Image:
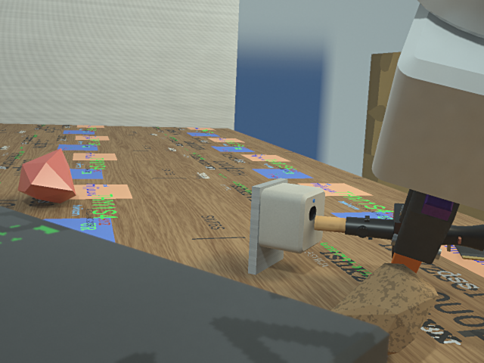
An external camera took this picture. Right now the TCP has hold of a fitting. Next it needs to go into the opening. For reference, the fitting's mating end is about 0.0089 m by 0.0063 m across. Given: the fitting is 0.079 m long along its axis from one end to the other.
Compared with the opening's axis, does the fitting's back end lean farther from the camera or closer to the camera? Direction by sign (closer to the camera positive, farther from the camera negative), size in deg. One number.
-15
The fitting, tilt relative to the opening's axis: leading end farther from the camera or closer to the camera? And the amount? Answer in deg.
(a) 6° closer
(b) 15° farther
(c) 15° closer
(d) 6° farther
c
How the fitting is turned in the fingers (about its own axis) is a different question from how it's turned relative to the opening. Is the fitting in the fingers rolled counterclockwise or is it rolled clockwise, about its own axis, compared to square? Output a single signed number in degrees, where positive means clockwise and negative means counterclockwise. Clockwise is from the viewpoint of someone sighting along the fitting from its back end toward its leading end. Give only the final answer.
31
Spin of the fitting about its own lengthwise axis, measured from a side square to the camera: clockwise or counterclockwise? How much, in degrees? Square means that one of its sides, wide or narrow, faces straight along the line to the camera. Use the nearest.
counterclockwise, 24°
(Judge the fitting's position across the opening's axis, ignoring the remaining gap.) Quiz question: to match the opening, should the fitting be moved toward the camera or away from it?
Toward it
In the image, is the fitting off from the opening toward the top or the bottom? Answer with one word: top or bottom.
bottom
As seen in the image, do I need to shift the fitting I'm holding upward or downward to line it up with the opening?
upward
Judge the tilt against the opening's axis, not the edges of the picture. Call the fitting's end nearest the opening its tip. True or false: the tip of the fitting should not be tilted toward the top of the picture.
False
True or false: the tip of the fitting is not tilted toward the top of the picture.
True
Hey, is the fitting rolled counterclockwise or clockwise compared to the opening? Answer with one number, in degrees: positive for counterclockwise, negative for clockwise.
10
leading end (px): (315, 222)
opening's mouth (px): (312, 213)
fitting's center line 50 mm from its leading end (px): (419, 232)
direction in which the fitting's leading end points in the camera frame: [-0.97, -0.07, 0.22]
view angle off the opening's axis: 69°
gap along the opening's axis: 1.3 mm
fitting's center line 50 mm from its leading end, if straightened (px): (416, 239)
